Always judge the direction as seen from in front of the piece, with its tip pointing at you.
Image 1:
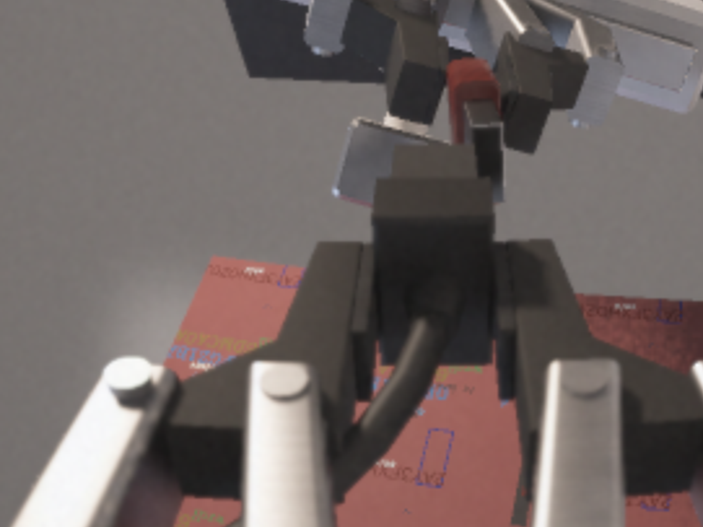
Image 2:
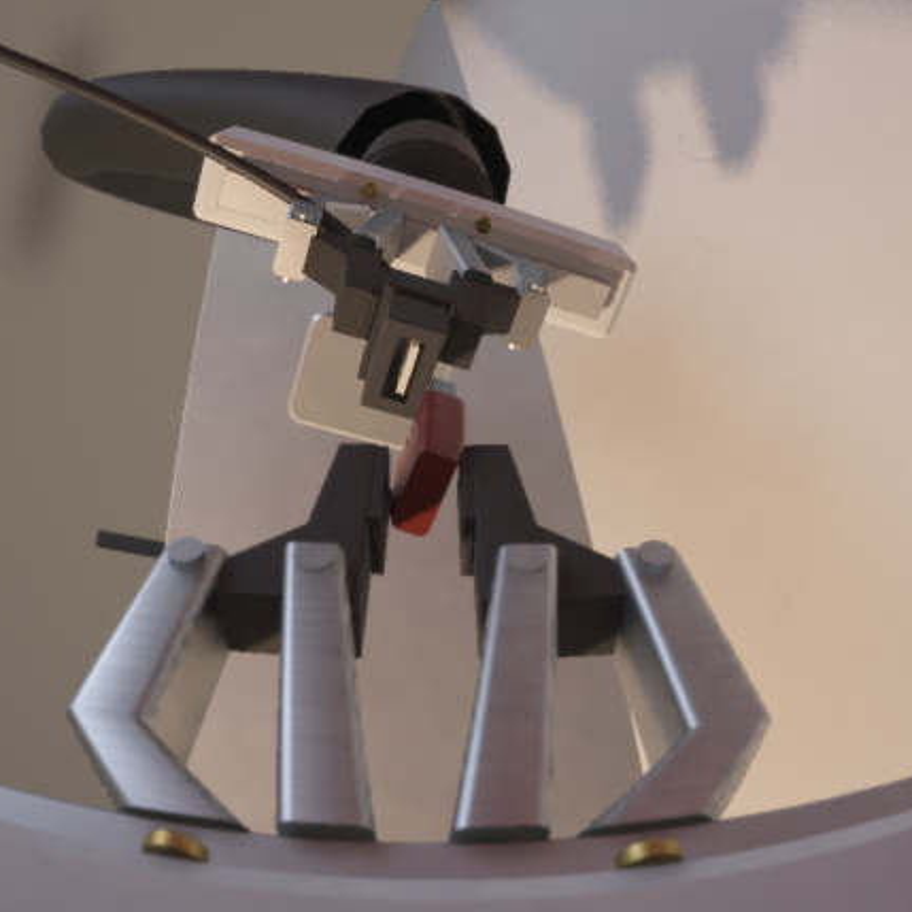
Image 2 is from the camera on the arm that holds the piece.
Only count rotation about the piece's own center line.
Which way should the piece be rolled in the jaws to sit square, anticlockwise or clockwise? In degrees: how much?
clockwise, 20°
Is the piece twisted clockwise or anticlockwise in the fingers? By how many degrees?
anticlockwise, 20°
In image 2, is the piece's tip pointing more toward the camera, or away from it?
away
